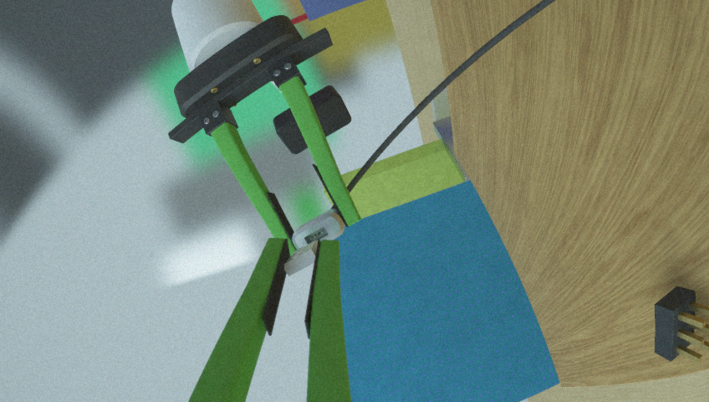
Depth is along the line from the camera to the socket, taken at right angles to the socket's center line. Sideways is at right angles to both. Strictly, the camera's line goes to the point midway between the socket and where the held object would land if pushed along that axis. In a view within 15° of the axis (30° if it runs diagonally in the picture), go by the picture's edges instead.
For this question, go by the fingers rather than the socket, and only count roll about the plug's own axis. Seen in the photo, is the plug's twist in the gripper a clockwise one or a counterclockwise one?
It's a counterclockwise twist.
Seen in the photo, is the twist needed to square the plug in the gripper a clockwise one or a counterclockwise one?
It's a clockwise twist.
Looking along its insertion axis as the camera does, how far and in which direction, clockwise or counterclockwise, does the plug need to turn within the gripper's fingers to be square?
It needs to turn 31° clockwise in the fingers.
